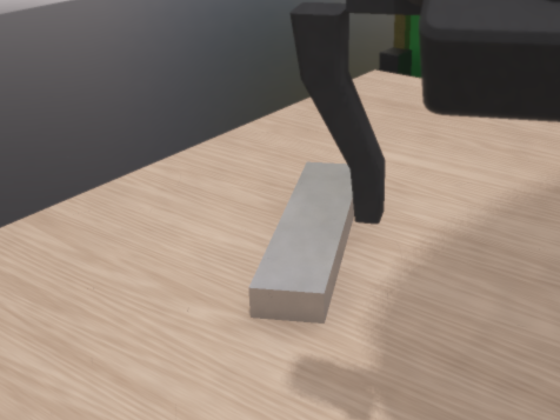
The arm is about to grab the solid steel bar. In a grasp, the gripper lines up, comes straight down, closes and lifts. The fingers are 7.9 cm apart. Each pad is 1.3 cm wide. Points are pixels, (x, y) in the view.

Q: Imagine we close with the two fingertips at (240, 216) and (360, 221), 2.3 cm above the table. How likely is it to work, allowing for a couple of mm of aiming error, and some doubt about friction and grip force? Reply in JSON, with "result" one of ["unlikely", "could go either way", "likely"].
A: {"result": "unlikely"}
